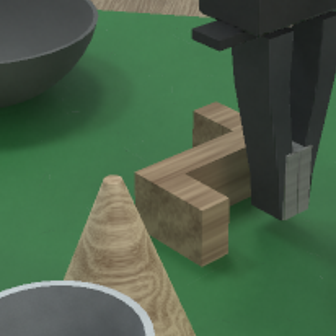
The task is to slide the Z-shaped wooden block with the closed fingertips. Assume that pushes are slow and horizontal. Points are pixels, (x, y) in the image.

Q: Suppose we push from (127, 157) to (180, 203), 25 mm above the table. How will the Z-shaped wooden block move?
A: It slides, and turns counterclockwise by about 35° (seen from above).
